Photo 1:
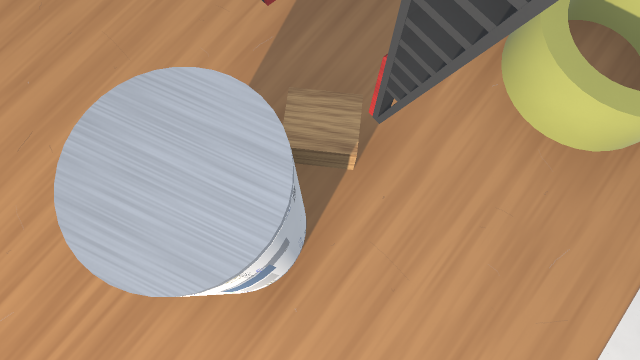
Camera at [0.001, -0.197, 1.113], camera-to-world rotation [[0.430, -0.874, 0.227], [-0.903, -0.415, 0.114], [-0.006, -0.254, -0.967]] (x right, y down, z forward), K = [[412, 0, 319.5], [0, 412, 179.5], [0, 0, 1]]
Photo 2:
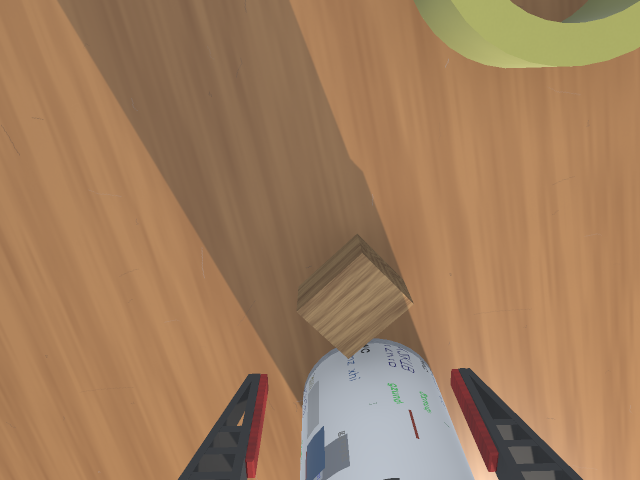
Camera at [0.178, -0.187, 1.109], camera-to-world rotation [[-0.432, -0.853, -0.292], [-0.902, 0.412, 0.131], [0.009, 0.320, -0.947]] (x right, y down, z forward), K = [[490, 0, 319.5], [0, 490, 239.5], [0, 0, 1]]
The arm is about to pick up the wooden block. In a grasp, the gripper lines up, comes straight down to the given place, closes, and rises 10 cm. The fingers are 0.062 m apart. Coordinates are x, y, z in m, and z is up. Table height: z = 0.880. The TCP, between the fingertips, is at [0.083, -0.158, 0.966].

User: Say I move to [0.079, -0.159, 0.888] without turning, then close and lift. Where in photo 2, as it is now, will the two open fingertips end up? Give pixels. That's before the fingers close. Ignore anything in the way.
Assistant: [288, 291] and [413, 288]

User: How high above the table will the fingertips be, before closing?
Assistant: 0.008 m

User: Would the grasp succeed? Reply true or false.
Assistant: true
